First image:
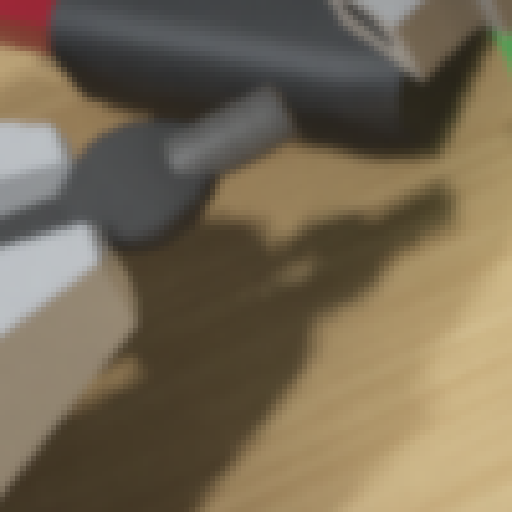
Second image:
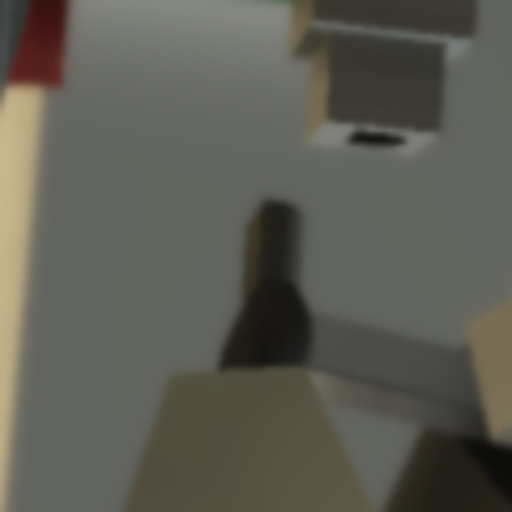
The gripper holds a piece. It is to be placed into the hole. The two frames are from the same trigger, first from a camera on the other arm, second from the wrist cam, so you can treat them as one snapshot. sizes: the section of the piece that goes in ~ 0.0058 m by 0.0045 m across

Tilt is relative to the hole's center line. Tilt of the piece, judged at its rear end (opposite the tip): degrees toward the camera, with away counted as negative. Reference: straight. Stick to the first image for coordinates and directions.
-14°
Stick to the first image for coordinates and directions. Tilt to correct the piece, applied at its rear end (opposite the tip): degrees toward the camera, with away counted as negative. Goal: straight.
14°
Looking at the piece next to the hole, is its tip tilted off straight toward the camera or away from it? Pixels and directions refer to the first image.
Its tip is tilted off toward the camera.
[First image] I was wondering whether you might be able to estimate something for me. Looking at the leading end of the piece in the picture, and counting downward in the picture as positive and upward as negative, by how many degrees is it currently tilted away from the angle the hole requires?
+17°
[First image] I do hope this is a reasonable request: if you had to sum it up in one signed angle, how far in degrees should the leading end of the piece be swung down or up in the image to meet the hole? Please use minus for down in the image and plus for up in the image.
+17°
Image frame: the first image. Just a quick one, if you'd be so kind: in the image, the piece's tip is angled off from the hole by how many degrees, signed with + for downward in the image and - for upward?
+17°
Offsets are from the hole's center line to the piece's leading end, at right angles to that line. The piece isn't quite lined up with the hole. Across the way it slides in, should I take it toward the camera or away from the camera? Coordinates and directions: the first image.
toward
